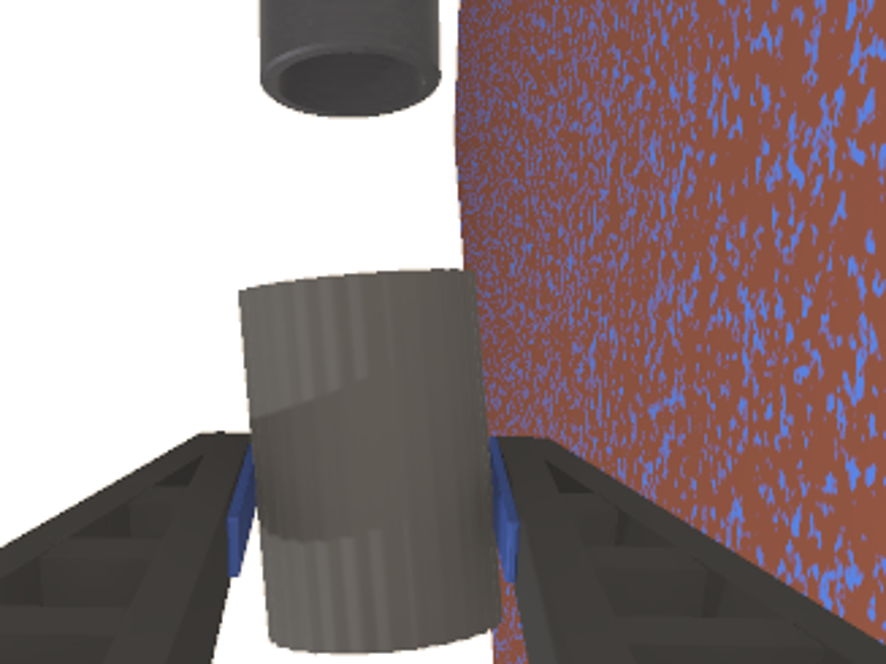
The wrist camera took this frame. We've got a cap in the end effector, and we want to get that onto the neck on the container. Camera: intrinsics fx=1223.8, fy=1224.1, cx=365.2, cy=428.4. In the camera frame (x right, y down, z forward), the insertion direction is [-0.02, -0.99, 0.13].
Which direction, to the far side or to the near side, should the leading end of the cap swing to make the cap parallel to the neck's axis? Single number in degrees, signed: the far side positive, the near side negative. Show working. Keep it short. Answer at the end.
If it were straight, the cap would be seen about 76° from end-on
It's seen about 86° from end-on
Its rear end leans 86 - 76 = 10° to the far side, so its leading end points to the near side
So: 10
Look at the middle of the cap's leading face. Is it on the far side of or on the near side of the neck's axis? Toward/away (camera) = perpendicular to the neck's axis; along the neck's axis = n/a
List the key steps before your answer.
Leading end at (356, 282), neck at (350, 84)
Gap along the axis ≈ 12.8 mm
Pushed straight on, it lands at (354, 142)
Its miss has a component of 57.2 px to the far side
Scale that way ≈ 4.64 px/mm
Offset = 57.2 / 4.64 = 12.3 mm
So: Far side
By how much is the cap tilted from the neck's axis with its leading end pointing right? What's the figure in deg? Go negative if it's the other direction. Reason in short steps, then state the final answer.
Leading end at (356, 282)
30 mm back along its center line: (385, 624)
If it were straight, that would be at (362, 632)
The difference has a component of 23.5 px right
At about 11.64 px/mm, that's 23.5 / 11.64 = 2.0 mm
Its rear end leans asin(2.0 / 30) = 4° that way, so its leading end points left
So: -4
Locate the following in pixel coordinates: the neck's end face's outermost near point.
(349, 44)
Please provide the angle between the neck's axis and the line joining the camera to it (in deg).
67
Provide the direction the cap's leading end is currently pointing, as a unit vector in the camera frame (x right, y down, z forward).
[-0.08, -1.00, -0.04]
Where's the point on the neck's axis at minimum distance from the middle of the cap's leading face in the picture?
(353, 242)
